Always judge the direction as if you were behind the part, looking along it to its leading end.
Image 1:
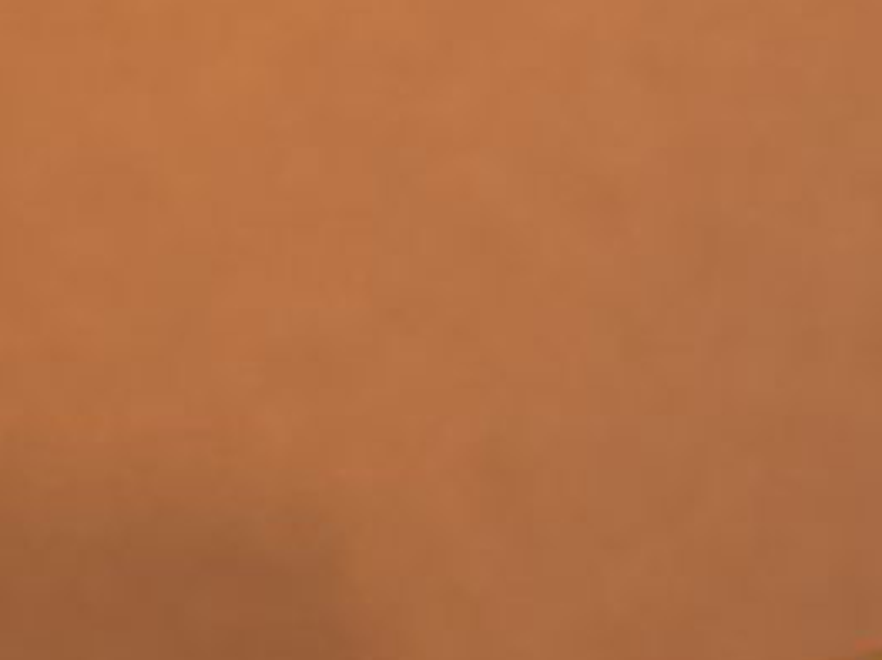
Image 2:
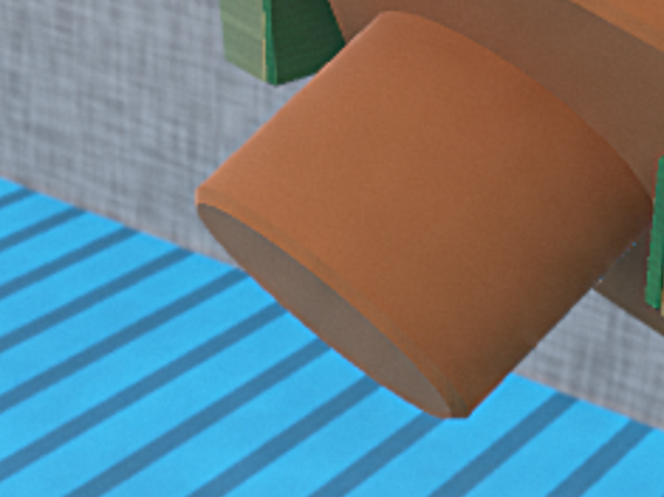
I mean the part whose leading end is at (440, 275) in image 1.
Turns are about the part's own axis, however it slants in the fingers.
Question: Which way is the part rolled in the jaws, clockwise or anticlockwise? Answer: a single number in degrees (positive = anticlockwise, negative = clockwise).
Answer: 11
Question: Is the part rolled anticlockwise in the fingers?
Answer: yes
